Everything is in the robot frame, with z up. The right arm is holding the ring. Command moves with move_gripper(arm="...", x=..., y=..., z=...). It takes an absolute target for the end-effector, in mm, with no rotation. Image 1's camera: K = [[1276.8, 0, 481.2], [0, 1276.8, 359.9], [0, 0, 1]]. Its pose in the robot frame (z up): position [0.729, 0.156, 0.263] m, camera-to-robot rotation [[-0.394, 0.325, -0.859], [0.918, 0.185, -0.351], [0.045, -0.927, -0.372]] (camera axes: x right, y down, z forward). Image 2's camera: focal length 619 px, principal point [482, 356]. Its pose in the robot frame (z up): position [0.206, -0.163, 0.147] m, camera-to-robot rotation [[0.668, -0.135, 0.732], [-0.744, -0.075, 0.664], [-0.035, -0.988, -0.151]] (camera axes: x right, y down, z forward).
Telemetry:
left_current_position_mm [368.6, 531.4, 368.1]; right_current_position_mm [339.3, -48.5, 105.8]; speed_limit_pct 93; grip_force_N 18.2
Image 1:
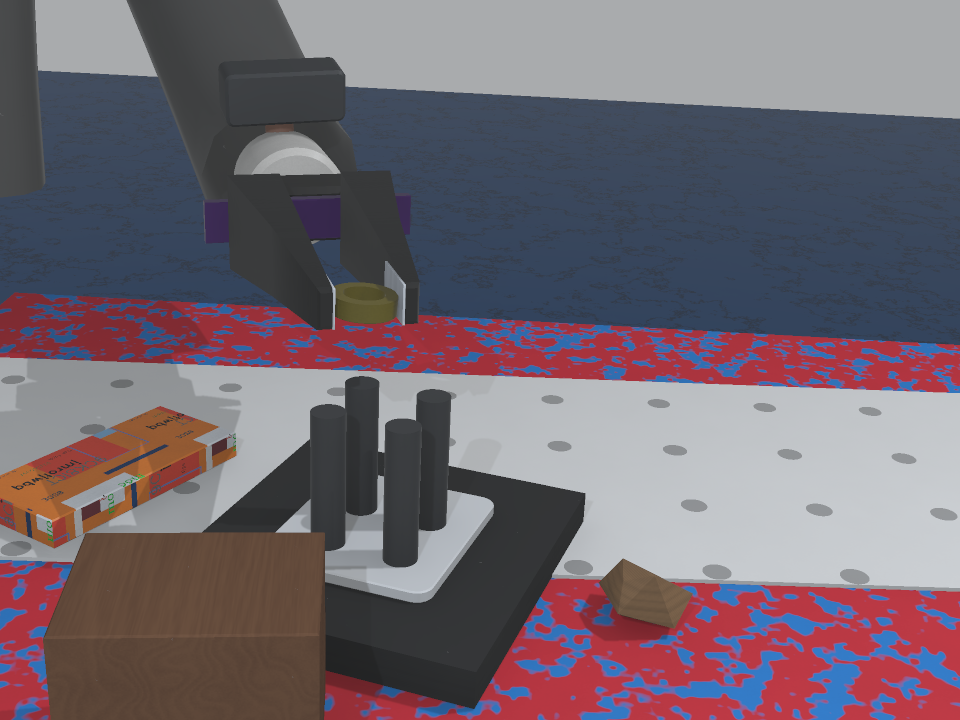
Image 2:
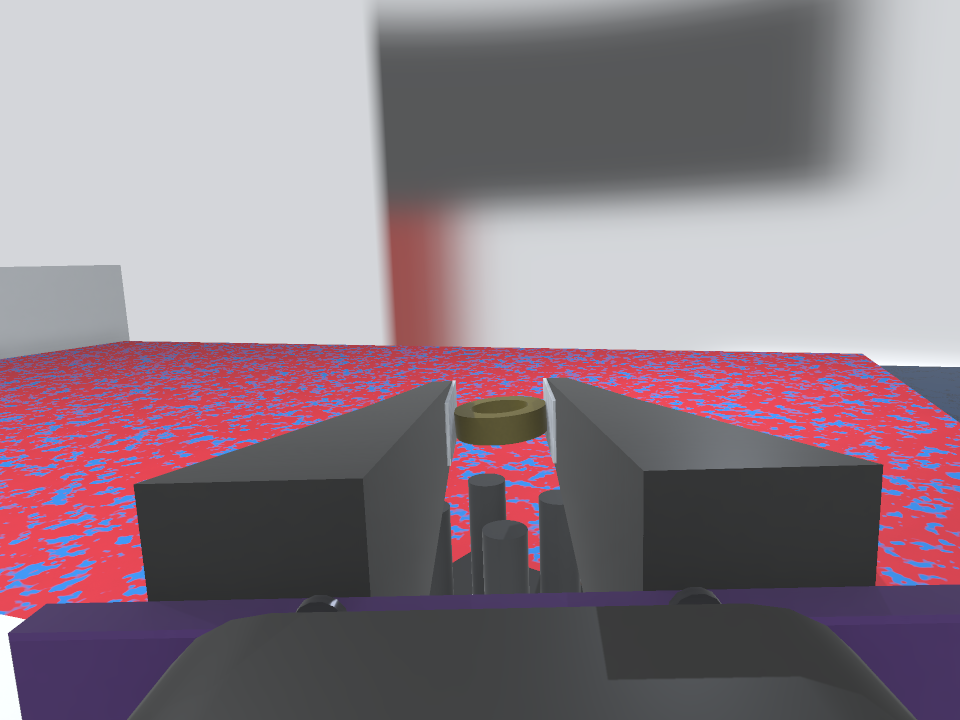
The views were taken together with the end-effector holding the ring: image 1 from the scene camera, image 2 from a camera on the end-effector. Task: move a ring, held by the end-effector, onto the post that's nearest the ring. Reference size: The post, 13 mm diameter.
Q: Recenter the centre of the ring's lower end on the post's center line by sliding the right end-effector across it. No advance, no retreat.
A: move_gripper(arm="right", x=339.4, y=-48.4, z=105.8)
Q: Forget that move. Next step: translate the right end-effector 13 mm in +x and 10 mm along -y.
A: move_gripper(arm="right", x=352.3, y=-58.5, z=105.8)
